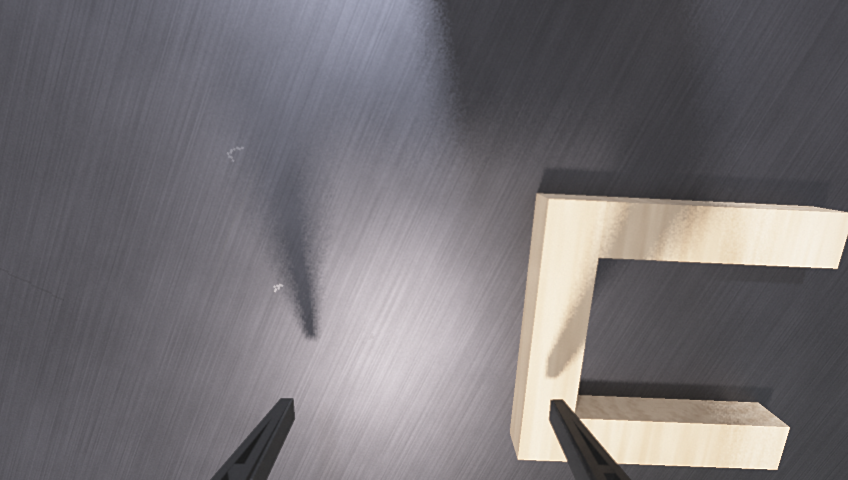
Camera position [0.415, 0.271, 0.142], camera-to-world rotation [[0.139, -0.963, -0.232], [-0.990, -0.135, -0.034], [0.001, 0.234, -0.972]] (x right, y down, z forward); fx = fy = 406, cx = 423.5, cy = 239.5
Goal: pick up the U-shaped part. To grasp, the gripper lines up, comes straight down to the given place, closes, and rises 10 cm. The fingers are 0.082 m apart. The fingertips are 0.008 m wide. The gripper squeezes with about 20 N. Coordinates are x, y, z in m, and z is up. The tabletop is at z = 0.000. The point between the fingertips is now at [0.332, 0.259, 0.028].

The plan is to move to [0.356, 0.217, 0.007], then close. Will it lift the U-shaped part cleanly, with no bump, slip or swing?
Yes

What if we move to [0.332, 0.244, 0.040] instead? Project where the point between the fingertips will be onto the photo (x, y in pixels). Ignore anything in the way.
[473, 441]

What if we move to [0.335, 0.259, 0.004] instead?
[423, 360]

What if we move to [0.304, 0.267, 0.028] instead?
[389, 478]
